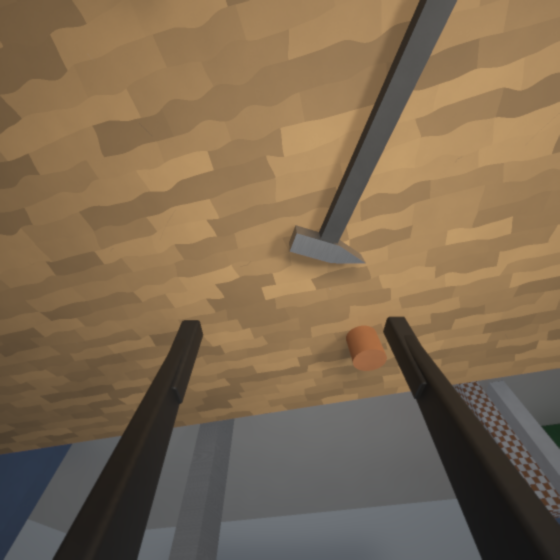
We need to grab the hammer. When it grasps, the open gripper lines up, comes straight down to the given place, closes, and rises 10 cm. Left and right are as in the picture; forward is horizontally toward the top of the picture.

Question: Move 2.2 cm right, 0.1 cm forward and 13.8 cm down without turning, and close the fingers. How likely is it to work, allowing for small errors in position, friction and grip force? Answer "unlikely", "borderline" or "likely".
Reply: likely

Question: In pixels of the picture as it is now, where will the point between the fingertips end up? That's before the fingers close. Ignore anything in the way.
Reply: [307, 227]
